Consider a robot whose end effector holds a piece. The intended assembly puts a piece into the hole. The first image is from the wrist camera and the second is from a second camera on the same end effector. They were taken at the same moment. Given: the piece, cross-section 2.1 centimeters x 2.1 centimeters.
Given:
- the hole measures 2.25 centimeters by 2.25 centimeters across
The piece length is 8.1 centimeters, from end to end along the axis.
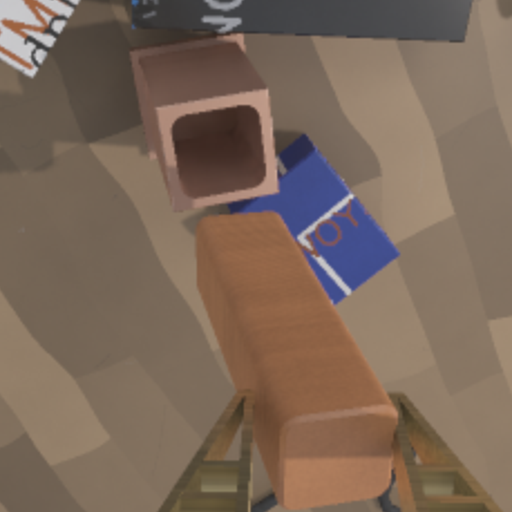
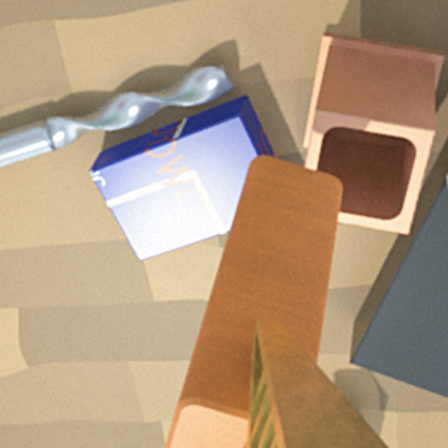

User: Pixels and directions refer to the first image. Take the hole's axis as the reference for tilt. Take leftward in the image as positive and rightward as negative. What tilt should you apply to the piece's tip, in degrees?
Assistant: -2°
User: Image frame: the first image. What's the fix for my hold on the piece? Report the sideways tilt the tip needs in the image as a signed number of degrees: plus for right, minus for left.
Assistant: 2°
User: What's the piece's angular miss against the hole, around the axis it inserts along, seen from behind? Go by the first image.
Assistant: 8 degrees clockwise
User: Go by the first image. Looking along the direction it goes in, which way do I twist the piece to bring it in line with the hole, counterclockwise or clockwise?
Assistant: Twist it 8° counterclockwise.
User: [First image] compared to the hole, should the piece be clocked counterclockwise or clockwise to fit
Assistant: counterclockwise
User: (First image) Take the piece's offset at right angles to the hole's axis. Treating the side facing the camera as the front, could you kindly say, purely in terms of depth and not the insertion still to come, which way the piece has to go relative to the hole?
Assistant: Toward the front
